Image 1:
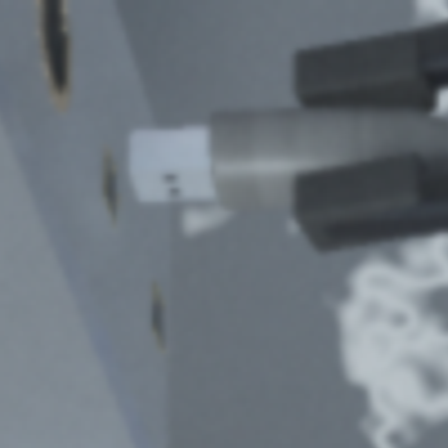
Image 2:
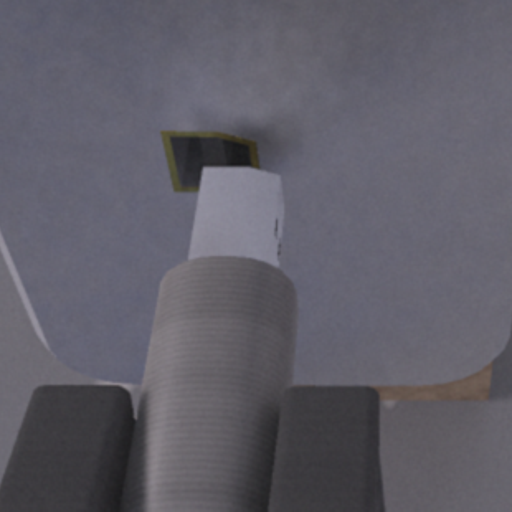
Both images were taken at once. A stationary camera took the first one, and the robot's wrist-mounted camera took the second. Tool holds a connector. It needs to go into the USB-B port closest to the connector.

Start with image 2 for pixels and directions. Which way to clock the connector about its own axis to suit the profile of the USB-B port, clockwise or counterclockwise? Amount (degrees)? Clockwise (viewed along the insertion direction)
0°
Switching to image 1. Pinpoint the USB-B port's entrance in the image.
(110, 184)
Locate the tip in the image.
(133, 163)
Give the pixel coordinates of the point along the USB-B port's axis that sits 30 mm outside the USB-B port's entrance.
(319, 177)
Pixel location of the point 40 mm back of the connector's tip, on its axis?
(411, 154)
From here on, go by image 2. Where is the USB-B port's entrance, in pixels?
(213, 162)
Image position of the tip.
(245, 190)
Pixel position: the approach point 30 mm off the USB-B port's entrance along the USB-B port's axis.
(167, 450)
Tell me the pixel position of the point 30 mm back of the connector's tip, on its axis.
(206, 489)
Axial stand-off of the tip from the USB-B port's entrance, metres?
0.0031 m
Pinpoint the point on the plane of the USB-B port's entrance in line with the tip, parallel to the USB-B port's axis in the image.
(248, 165)
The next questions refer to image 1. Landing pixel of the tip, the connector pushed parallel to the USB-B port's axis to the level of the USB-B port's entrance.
(111, 164)
